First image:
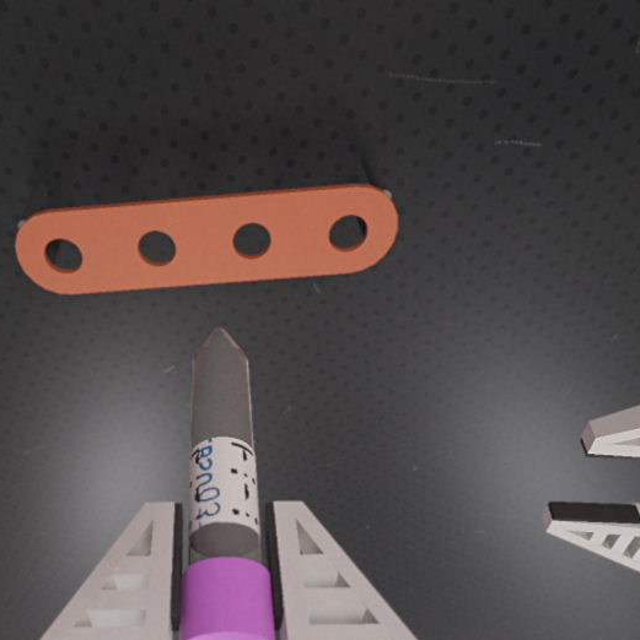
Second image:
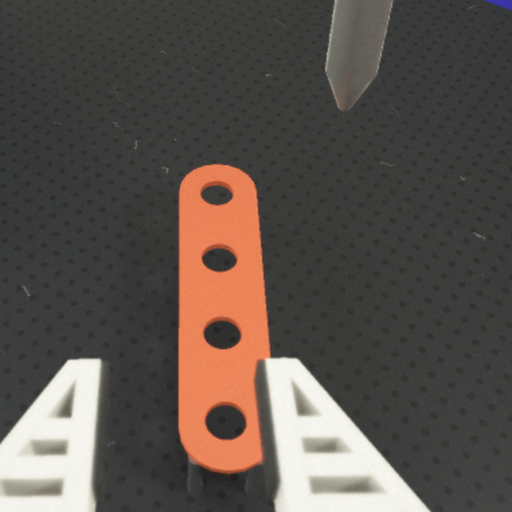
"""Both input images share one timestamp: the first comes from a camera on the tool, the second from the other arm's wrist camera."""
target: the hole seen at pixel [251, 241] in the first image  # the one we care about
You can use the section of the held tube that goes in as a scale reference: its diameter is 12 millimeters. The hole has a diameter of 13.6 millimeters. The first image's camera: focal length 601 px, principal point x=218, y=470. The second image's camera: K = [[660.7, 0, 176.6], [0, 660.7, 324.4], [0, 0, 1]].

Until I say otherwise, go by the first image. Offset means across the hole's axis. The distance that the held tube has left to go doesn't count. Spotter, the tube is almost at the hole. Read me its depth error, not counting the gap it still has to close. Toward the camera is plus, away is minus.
+26 mm
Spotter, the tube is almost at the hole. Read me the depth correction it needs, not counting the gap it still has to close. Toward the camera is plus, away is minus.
-26 mm
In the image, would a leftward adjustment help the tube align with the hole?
No
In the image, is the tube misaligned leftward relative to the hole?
Yes
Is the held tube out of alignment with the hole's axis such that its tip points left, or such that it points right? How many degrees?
0°
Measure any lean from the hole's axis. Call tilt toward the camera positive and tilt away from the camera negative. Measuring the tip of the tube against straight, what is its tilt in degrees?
+3°
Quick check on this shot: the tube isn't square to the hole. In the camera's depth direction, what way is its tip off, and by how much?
Toward the camera, 3°
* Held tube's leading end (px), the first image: x=219, y=332
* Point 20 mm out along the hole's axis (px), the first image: x=254, y=272
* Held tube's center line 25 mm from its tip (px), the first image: x=221, y=414
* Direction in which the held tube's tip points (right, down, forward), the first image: [-0.02, -0.79, 0.61]
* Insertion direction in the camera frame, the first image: [-0.01, -0.75, 0.66]
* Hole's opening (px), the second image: x=222, y=332
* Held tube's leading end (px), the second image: x=344, y=107
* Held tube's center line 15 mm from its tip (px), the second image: x=354, y=53
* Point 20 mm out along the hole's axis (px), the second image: x=225, y=299
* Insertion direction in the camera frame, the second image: [0.01, 0.54, 0.84]
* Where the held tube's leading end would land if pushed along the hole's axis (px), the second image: x=294, y=307
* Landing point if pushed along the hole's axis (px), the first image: x=215, y=167
